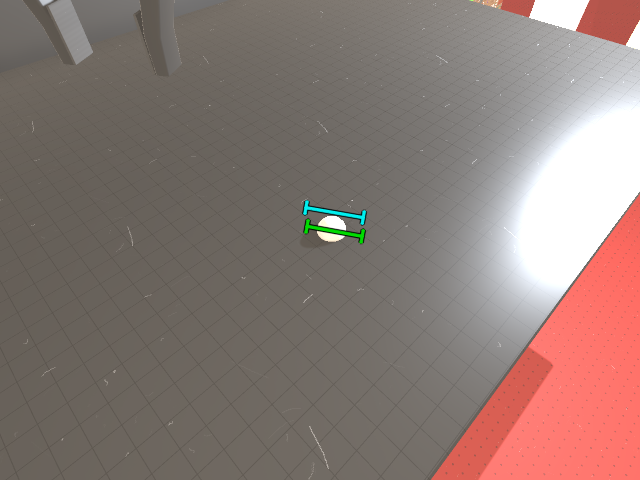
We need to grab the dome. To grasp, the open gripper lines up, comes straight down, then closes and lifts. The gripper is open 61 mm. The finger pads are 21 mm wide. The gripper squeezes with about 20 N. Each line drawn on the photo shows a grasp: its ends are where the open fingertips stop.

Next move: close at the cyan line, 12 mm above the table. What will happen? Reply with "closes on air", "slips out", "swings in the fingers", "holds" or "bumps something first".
slips out
